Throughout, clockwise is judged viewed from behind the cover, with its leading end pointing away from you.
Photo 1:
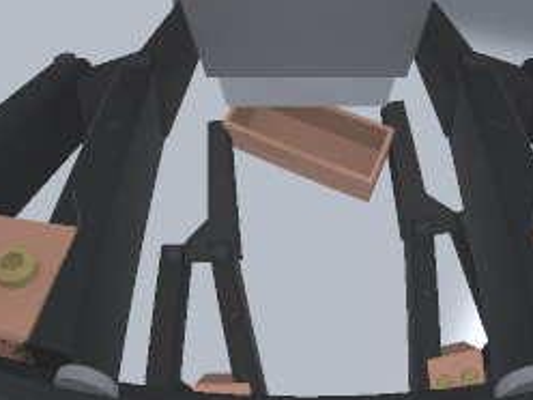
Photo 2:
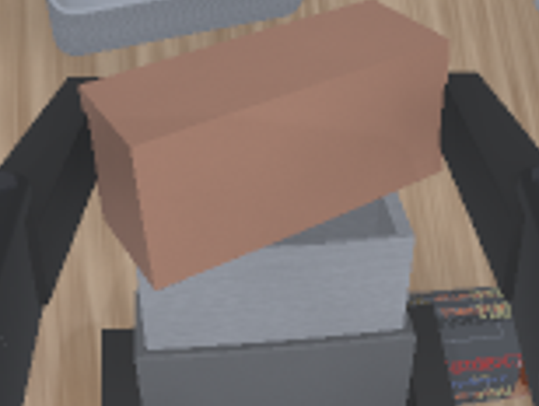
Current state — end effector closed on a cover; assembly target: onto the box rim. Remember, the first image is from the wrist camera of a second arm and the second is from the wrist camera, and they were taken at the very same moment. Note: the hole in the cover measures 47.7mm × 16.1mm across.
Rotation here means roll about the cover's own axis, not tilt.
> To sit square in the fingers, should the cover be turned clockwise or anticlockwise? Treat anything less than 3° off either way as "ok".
Clockwise
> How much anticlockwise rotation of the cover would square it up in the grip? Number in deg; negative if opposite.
-30.5
